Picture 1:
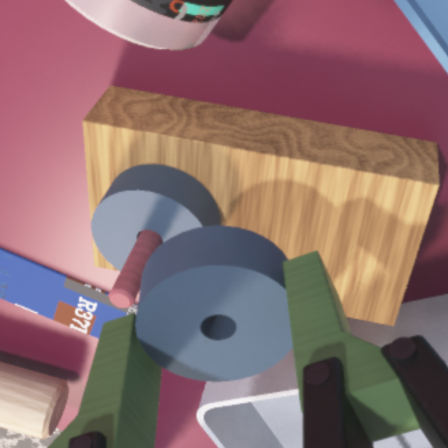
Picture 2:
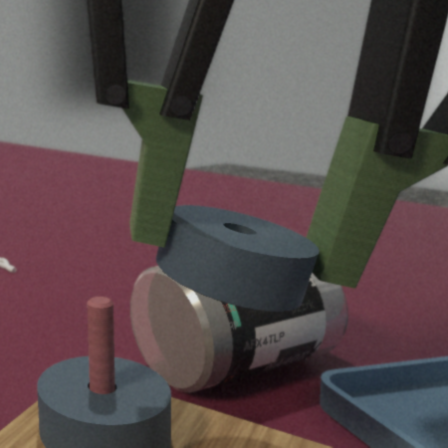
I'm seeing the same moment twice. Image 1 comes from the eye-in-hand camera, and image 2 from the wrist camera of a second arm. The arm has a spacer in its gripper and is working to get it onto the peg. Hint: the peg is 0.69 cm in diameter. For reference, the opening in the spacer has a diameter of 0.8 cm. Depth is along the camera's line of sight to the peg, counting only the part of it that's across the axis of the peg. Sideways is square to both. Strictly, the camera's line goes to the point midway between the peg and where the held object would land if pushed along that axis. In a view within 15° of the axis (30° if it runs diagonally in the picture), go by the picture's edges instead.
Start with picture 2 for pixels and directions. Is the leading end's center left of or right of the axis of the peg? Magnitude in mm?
Right, 31.9 mm
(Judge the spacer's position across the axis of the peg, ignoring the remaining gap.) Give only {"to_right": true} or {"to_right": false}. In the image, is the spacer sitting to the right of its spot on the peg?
{"to_right": true}
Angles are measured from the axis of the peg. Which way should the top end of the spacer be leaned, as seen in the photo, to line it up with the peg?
Left
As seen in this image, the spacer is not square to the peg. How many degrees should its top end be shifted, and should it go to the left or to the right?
13 degrees, to the left
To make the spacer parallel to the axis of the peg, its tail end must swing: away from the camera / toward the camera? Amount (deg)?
Away, 2°
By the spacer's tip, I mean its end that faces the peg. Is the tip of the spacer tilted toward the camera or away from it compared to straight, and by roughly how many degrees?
Away from the camera, 2°
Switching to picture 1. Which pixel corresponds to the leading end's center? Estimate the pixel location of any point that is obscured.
(218, 285)
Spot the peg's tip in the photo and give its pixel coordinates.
(120, 300)
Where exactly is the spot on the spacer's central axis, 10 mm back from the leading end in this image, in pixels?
(218, 315)
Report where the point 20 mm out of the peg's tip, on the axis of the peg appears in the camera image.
(91, 359)
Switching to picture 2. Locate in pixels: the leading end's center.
(225, 277)
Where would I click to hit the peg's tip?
(100, 300)
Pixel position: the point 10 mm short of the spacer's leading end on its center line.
(235, 242)
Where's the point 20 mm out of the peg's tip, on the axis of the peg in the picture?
(98, 228)
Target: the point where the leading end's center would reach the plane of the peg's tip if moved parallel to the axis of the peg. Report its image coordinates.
(225, 297)
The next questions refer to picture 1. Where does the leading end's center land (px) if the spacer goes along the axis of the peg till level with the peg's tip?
(223, 269)
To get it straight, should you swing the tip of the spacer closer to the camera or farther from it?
closer
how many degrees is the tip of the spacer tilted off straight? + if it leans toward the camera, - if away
-6°
